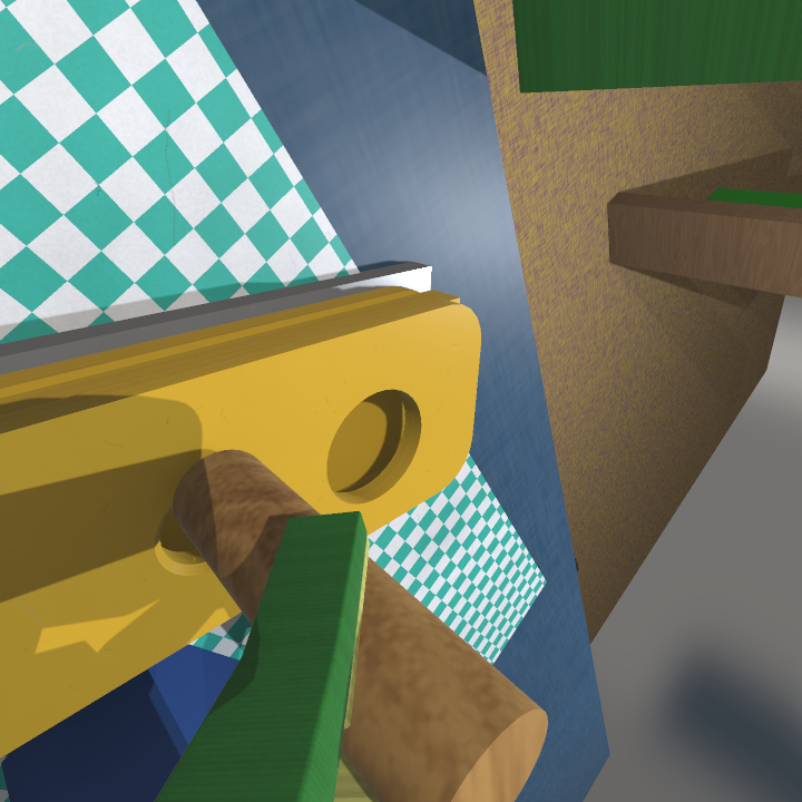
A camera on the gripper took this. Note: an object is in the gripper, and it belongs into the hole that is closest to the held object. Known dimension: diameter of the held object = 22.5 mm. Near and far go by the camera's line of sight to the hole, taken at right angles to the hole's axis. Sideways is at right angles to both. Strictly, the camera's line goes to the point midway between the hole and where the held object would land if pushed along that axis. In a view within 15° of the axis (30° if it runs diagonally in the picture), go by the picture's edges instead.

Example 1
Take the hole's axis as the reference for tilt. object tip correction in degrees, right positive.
-2
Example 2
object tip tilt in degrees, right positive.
2
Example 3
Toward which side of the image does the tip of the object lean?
Right
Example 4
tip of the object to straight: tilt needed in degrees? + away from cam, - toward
-3°
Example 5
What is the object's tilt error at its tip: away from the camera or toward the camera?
The tip is off by 3° away from the camera.
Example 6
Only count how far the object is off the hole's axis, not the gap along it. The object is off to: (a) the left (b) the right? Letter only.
b
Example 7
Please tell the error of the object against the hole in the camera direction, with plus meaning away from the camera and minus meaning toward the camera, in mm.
-9.2 mm
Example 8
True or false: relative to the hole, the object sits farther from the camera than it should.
False
